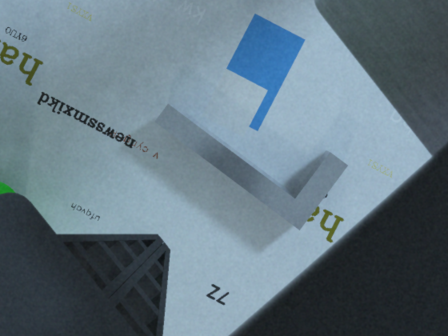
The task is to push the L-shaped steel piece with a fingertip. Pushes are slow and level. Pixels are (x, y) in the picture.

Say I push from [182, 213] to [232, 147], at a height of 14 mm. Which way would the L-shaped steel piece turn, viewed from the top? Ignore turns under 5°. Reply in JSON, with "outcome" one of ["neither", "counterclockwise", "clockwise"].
{"outcome": "clockwise"}
